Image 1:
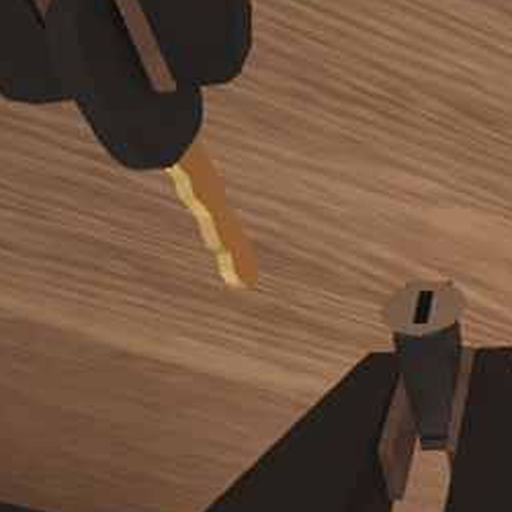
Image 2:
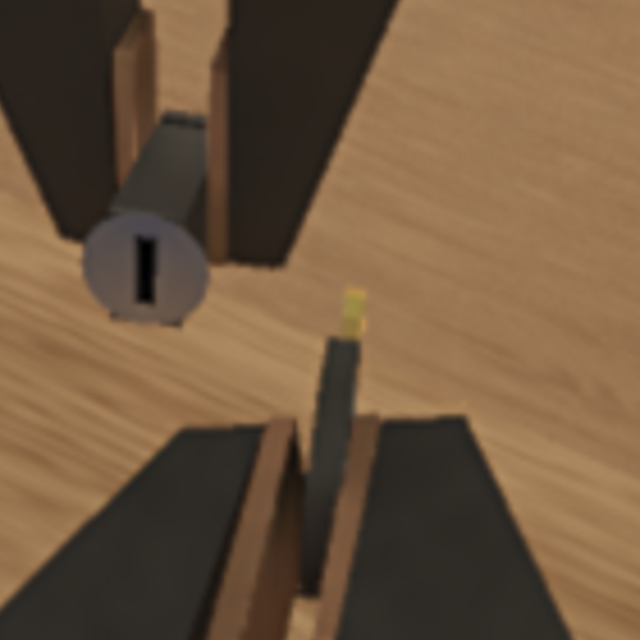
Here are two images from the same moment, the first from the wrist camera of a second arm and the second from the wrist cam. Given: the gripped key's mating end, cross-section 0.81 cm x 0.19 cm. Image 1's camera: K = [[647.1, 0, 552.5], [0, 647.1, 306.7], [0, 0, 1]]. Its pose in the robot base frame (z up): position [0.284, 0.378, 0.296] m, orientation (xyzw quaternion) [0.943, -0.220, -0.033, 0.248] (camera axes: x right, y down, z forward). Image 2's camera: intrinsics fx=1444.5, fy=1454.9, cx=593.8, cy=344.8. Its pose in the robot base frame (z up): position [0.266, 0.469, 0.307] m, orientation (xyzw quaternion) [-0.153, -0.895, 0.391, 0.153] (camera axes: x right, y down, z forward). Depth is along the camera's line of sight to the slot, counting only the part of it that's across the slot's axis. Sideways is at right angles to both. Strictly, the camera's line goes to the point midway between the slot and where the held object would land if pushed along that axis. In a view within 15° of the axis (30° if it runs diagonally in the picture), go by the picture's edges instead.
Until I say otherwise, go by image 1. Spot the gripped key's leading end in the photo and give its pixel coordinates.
x=247, y=283

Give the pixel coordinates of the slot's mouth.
x=423, y=306

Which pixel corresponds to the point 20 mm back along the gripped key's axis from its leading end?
x=187, y=167

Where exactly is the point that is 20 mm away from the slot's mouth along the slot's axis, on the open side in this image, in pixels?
x=401, y=200

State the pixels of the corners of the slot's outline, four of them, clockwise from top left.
x=419, y=291, x=433, y=290, x=427, y=323, x=412, y=323

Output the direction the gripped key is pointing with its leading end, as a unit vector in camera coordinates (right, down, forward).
[0.07, 0.72, 0.69]

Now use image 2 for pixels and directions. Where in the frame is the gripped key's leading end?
x=355, y=303

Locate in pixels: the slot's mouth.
x=145, y=270

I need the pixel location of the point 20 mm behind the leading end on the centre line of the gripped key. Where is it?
x=342, y=394

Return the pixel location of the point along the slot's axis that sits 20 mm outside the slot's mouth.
x=99, y=366

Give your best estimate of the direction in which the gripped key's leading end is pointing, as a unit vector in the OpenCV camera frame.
[-0.08, -0.45, 0.89]

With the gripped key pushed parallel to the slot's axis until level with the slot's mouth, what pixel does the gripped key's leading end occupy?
x=365, y=258

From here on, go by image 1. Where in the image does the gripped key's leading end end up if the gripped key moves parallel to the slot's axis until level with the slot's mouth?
x=269, y=334

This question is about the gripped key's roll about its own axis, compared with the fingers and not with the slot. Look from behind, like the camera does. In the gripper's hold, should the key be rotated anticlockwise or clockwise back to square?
It should be rotated anticlockwise by 11 degrees.

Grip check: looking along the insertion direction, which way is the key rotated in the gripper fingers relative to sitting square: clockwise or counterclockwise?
Clockwise

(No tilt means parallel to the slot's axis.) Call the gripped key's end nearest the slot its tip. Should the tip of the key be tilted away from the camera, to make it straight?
No

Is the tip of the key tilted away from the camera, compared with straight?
Yes

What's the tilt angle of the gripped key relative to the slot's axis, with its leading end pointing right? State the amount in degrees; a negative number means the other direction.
4

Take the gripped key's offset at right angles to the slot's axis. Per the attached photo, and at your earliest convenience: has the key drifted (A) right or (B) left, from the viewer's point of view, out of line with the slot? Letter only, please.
B

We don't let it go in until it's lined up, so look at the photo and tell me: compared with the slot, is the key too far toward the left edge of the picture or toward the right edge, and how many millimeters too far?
Toward the left edge, 24.3 mm

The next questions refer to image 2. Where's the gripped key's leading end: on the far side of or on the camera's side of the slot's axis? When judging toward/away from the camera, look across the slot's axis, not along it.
camera's side

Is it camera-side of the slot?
Yes.
